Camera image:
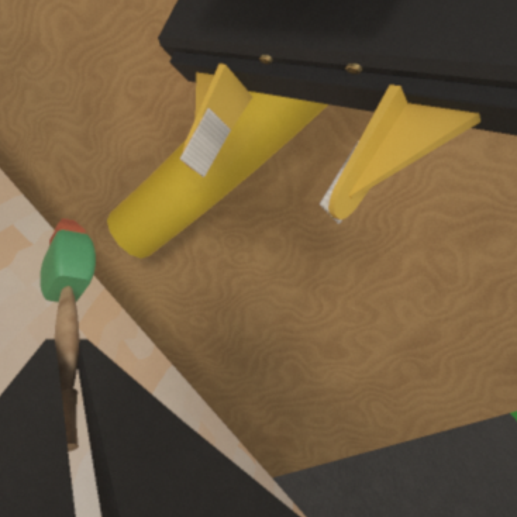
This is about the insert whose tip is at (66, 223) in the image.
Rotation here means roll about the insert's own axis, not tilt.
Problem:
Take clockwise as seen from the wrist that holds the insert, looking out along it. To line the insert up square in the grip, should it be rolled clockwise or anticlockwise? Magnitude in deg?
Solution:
Anticlockwise, 14.0 degrees
